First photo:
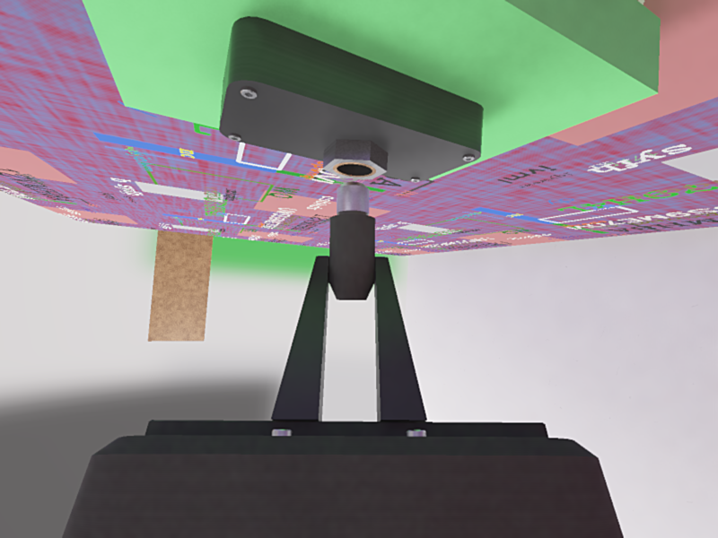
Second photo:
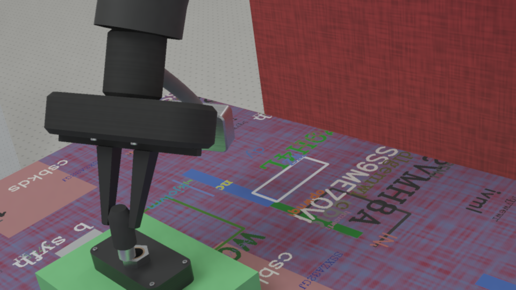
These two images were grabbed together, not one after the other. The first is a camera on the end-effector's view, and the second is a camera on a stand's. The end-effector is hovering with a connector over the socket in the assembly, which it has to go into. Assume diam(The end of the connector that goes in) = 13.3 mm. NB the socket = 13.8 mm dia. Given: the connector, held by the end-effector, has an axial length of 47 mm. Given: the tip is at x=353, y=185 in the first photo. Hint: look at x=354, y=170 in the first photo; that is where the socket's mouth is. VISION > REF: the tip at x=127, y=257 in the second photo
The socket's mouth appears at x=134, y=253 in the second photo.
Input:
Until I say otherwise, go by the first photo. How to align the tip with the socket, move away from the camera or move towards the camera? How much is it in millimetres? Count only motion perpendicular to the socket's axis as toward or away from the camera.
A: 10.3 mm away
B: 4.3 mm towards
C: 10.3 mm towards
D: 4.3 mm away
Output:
C

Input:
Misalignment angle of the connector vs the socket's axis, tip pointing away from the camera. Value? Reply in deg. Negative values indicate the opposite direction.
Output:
+1

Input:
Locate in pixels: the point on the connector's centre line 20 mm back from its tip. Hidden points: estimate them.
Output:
x=352, y=233

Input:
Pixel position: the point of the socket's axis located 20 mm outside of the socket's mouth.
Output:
x=351, y=222

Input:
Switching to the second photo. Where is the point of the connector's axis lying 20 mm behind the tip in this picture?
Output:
x=123, y=237

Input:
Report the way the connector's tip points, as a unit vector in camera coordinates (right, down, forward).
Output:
[0.07, 0.89, 0.46]

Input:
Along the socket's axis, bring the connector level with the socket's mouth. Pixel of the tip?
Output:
x=128, y=260

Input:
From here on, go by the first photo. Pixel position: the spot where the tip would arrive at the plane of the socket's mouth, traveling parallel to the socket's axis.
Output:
x=353, y=178

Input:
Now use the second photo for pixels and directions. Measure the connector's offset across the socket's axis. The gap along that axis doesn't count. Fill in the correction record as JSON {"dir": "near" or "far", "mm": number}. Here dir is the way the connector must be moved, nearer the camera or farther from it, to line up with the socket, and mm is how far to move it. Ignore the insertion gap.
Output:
{"dir": "far", "mm": 8.2}
